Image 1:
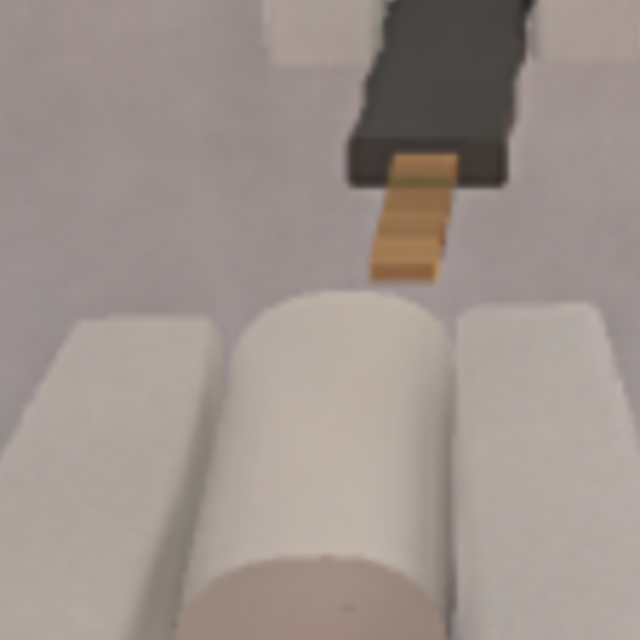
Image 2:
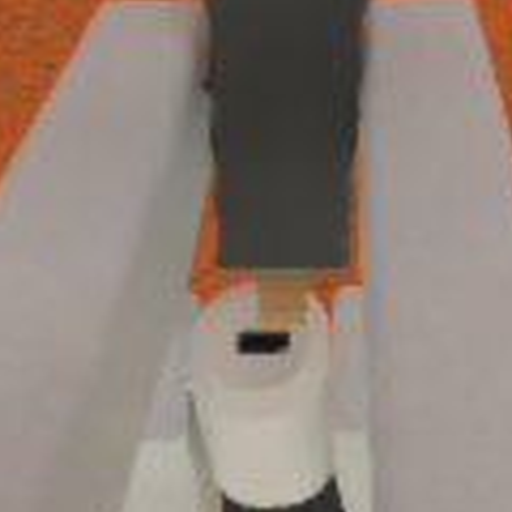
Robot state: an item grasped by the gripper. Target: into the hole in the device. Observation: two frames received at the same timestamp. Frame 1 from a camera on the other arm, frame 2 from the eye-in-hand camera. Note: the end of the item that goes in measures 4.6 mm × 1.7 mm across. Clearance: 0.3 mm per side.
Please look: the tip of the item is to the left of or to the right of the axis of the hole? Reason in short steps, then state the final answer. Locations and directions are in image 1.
Tip at [402, 272], hole at [356, 367]
Gap along the axis ≈ 9.2 mm
Pushed straight in, it lands at [395, 347]
Its miss has a component of 37.0 px to the right
Scale that way ≈ 15.74 px/mm
Offset = 37.0 / 15.74 = 2.4 mm
Answer: Right
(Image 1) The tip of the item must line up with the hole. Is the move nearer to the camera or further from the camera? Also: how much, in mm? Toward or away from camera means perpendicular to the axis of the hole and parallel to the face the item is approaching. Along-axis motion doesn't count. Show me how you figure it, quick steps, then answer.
Image 1: tip at [402, 272], hole at [356, 367]
Image 2: tip at [281, 317], hole at [263, 342]
Let g be the gap along the axis, d the offset away from image 1's camera, and s the offset to the right in image 1
s ≈ 2.4 mm
In image 1 it looks 6.5 mm out along the axis: 0.55 g - 0.84 d + 0.01 s = 6.5
In image 2 it looks 1.8 mm out along the axis: 0.39 g + 0.91 d - 0.1 s = 1.8
Solving: g = 9.2 mm, d = -1.7 mm
Answer: Further, 1.7 mm
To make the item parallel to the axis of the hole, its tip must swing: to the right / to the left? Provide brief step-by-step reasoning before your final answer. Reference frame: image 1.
Tip at [402, 272]
30 mm back along its center line: [445, 77]
If it were straight, that would be at [420, 77]
The difference has a component of 25.4 px to the right
At about 12.52 px/mm, that's 25.4 / 12.52 = 2.0 mm
Its rear end leans asin(2.0 / 30) = 4° that way, so its tip points to the left
Answer: Right
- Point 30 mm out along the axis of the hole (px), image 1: [382, 148]
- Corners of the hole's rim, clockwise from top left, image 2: [238, 331], [290, 329], [288, 352], [236, 354]
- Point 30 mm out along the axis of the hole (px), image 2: [239, 205]
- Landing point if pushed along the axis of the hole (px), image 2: [287, 355]
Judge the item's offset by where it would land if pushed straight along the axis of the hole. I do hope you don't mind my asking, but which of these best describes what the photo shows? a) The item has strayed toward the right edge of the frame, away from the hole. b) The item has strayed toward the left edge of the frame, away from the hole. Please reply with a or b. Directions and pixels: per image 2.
a
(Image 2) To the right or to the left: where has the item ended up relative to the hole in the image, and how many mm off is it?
To the right, 2.2 mm
